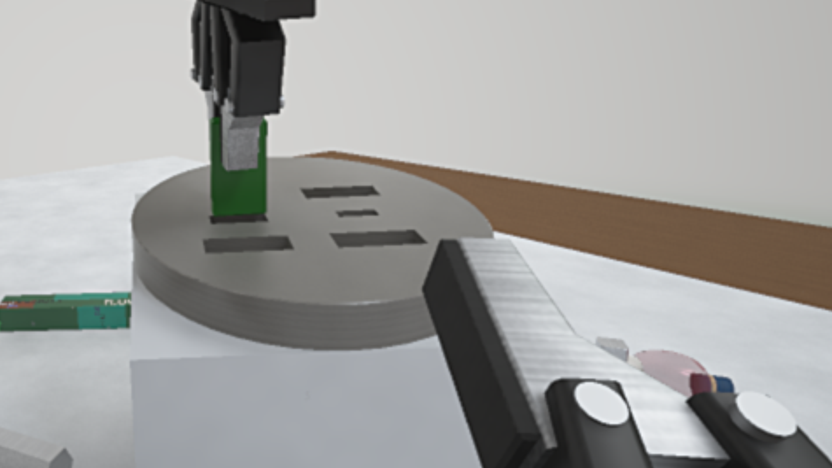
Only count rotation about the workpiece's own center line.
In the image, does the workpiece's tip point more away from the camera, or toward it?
Away

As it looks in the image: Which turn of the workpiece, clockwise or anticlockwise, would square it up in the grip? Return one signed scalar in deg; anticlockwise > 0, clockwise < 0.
+8

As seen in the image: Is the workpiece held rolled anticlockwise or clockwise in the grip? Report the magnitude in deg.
Clockwise, 8 deg
